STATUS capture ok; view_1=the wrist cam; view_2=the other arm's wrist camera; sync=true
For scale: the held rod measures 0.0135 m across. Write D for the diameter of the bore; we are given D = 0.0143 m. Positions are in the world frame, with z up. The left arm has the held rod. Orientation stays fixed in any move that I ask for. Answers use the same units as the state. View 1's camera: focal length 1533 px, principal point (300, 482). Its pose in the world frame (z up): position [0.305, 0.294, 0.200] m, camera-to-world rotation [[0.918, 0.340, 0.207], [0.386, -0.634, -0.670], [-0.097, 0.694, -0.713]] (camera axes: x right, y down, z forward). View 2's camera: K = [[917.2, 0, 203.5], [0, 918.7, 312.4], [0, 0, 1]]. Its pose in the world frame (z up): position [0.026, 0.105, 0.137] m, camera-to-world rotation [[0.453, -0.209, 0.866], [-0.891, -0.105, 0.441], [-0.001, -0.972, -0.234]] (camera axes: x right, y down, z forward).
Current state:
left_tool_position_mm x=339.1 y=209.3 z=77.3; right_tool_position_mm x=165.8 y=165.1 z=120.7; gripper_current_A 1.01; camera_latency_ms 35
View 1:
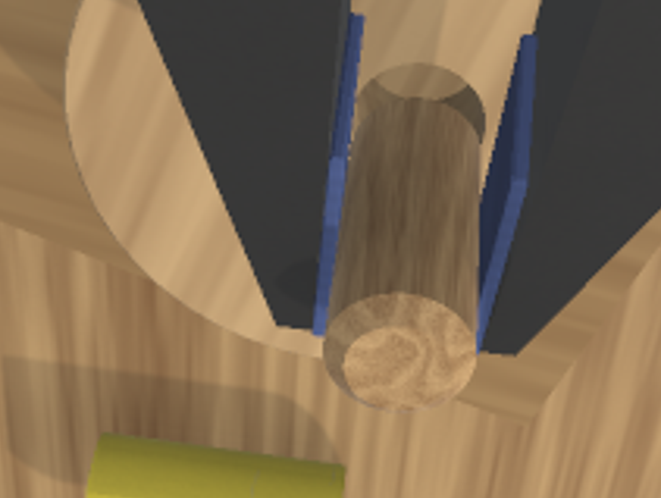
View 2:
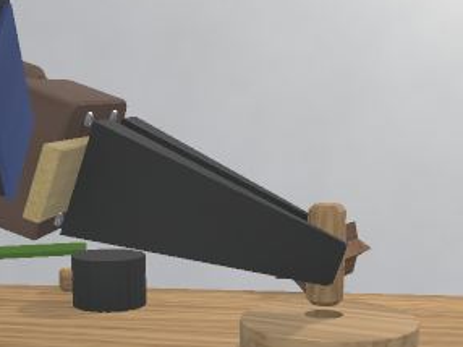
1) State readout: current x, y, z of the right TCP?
x=165.8 y=165.1 z=120.7
